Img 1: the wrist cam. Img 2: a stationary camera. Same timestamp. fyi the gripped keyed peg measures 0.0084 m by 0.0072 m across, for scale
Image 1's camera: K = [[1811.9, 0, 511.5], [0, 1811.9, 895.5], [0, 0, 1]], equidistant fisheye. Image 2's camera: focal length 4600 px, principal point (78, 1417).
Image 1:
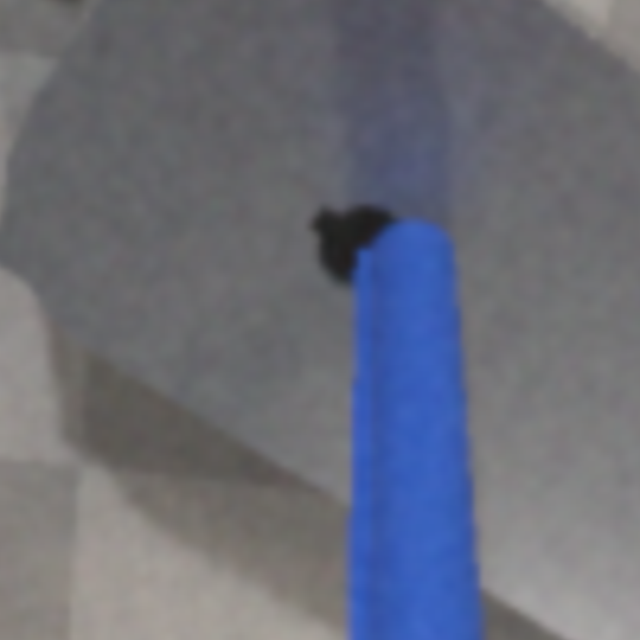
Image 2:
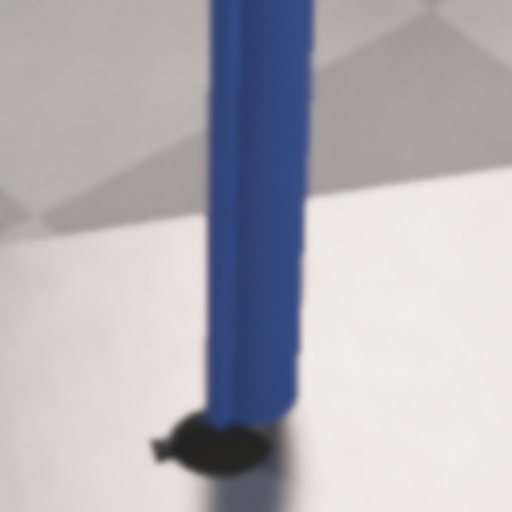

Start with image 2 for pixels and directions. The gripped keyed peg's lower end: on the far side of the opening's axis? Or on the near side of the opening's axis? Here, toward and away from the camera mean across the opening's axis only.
far side
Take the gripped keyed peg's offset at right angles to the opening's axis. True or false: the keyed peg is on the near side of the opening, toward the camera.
False
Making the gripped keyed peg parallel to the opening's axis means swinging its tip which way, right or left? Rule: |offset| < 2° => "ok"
right
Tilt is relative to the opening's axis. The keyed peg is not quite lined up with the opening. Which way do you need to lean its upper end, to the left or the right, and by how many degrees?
To the left, 3°
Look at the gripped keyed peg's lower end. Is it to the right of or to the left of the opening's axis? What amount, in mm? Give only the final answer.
2.8 mm right
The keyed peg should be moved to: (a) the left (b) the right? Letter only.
a
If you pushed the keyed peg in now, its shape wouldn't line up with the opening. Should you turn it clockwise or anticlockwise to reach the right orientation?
Turn it clockwise.
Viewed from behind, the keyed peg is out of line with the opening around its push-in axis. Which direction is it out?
Counterclockwise
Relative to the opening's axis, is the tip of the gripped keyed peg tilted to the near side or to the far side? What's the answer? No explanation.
far side
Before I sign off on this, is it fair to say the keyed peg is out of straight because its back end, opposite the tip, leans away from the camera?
No
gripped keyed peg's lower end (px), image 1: (413, 258)
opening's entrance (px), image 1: (365, 250)
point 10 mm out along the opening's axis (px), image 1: (363, 296)
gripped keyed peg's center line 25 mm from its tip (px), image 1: (417, 403)
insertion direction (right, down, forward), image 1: [-0.05, -0.68, 0.73]
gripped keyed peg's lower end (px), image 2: (254, 392)
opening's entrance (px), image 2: (219, 441)
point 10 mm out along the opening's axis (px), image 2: (215, 340)
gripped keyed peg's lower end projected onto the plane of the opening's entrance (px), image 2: (254, 413)
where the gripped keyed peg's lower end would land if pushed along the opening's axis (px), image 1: (413, 248)
